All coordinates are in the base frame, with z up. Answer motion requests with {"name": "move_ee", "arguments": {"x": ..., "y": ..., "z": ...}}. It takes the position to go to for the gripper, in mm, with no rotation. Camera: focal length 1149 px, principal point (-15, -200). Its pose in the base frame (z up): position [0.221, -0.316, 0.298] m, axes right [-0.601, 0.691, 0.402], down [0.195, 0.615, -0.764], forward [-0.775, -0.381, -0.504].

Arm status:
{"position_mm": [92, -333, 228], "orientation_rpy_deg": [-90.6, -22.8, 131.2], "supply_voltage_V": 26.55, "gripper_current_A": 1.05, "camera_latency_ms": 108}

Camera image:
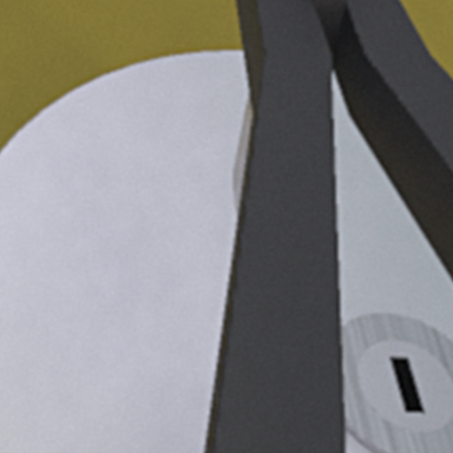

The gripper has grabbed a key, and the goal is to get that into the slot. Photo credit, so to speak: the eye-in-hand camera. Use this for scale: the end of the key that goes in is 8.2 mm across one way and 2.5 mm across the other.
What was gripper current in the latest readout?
1.05 A
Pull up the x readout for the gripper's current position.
92 mm
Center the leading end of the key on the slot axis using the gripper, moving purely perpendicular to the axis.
{"name": "move_ee", "arguments": {"x": 83, "y": -308, "z": 238}}
